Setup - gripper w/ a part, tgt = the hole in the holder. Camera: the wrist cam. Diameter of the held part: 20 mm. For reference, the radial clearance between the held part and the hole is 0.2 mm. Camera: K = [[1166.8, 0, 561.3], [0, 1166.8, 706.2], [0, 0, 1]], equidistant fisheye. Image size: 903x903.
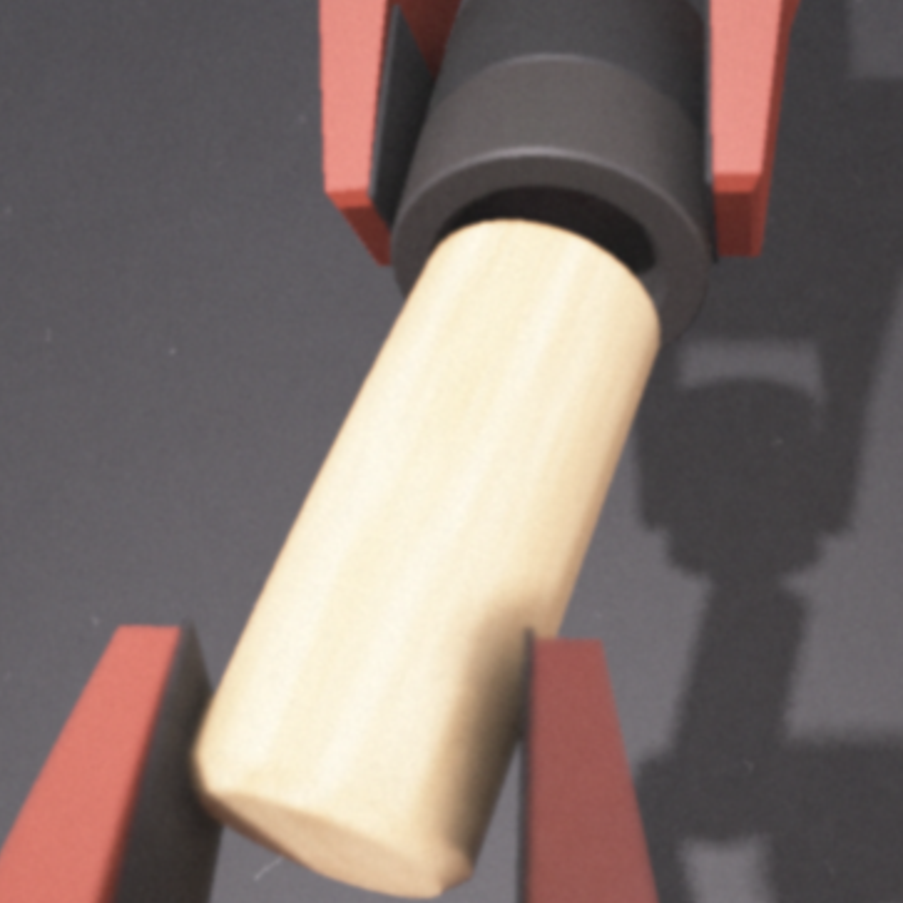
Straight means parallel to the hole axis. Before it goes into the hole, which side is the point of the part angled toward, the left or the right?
It's angled toward the right.
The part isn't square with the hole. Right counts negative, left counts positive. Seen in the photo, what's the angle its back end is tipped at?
11°
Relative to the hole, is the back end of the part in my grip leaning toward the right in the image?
No
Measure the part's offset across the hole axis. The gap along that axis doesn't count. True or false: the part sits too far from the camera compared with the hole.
False
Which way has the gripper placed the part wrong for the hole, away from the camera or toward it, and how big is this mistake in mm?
Toward the camera, 7.6 mm.
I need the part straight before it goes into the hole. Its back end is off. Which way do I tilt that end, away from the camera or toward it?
Toward the camera.
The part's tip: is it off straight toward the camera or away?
Toward, by 2°.
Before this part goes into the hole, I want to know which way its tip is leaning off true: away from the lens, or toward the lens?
Toward the lens
